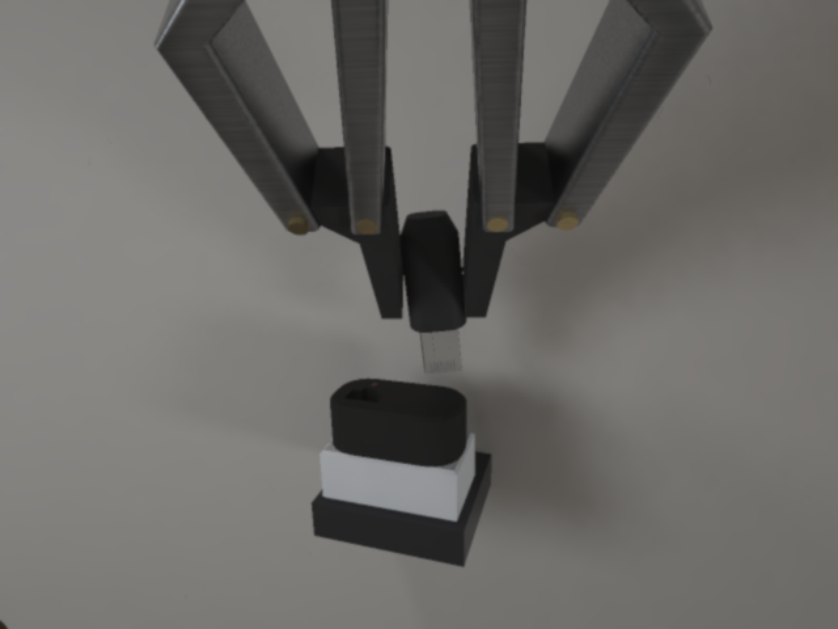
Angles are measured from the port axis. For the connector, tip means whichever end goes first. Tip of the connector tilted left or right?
Right
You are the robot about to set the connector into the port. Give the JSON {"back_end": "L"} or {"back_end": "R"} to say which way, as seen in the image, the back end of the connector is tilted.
{"back_end": "L"}
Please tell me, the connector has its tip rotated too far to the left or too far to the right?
Too far to the right.
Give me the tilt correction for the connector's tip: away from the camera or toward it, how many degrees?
Toward the camera, 5°
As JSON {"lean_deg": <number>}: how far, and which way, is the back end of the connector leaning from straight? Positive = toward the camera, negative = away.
{"lean_deg": 5}
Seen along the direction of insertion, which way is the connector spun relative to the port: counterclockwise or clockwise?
It's spun counterclockwise.
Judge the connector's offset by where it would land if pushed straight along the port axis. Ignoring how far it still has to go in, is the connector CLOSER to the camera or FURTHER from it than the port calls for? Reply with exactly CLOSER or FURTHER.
CLOSER
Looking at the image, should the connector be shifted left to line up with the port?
Yes
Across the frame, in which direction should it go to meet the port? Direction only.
left
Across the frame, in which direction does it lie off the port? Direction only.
right
